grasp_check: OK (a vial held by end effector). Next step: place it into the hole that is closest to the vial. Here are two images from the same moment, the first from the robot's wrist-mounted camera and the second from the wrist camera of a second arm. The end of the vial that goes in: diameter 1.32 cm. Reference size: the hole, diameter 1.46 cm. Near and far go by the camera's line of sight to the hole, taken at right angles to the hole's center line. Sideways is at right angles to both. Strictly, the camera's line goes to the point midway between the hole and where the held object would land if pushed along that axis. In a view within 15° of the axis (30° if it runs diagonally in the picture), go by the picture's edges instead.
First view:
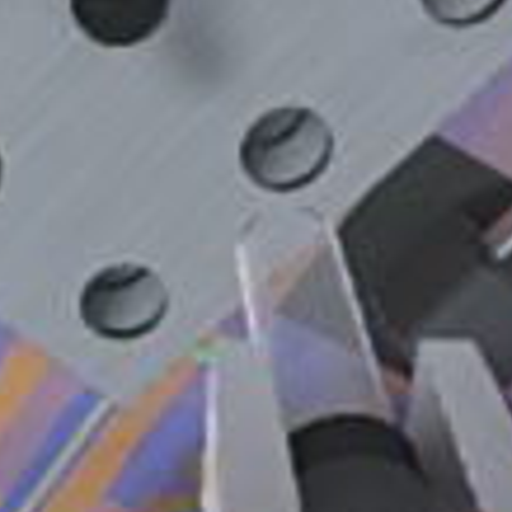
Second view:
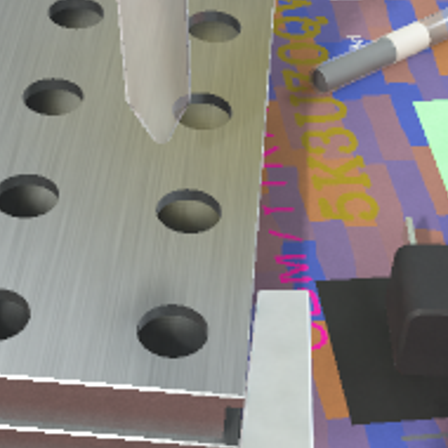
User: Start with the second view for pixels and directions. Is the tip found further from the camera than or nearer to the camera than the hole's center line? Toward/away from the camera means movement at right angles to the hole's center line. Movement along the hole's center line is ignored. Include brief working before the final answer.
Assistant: The second view: tip at (161,138), hole at (188,210)
The first view: tip at (276,206), hole at (286,149)
Let g be the gap along the axis, d the offset away from the second view's camera, and s the offset to the right in the second view
s ≈ -6.6 mm
In the second view it looks 14.7 mm out along the axis: 0.74 g + 0.68 d + 0.01 s = 14.7
In the first view it looks -4.9 mm across the axis (right is positive): 0.93 d + 0.36 s = -4.9
Solving: g = 22.4 mm, d = -2.7 mm
Answer: nearer
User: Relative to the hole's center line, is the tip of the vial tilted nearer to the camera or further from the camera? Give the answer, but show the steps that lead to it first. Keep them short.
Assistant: If it were straight, the vial would be seen about 51° from end-on
It's seen about 47° from end-on
Its back end leans 51 - 47 = 4° nearer to the camera, so its tip points further from the camera
Answer: further
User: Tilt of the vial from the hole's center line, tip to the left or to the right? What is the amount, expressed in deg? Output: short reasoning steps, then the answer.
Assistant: Tip at (161,138)
30 mm back along its center line: (154,24)
If it were straight, that would be at (166,17)
The difference has a component of 11.4 px to the left
At about 5.24 px/mm, that's 11.4 / 5.24 = 2.2 mm
Its back end leans asin(2.2 / 30) = 4° that way, so its tip points to the right
Answer: 4° right
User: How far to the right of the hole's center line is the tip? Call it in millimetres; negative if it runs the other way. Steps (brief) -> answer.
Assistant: Tip at (161,138), hole at (188,210)
Gap along the axis ≈ 22.5 mm
Pushed straight in, it lands at (158,217)
Its miss has a component of 30.0 px to the left
Scale that way ≈ 4.54 px/mm
Offset = 30.0 / 4.54 = 6.6 mm
Answer: -6.6
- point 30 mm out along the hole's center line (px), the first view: (336,244)
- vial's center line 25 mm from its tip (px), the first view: (299,302)
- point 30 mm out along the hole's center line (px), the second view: (195,103)
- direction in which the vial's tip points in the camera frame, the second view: [-0.02, 0.67, 0.74]
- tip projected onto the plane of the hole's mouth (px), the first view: (243,138)
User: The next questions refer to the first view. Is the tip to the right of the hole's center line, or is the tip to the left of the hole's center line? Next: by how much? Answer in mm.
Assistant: 5.0 mm left
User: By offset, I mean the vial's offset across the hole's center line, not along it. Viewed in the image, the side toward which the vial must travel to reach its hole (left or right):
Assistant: Right
